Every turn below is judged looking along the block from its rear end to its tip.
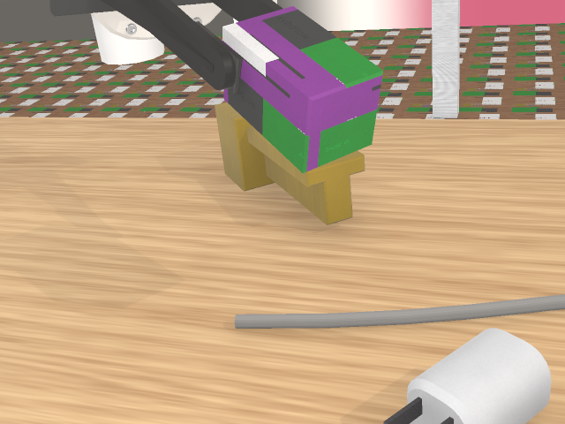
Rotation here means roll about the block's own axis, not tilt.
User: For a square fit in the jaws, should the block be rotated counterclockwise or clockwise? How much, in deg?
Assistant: Counterclockwise, 9°

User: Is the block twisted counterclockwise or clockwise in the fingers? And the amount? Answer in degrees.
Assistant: Clockwise, 9°
